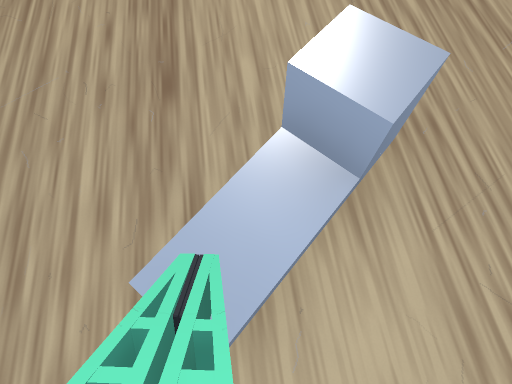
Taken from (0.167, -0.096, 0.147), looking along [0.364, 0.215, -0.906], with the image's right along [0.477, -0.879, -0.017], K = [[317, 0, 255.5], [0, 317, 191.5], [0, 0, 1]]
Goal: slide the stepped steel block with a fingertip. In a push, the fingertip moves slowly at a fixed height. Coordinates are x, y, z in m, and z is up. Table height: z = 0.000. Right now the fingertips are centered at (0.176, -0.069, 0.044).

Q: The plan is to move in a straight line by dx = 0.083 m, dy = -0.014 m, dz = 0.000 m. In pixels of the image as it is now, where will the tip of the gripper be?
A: (339, 106)

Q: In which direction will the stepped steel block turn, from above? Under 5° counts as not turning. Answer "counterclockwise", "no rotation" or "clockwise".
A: no rotation
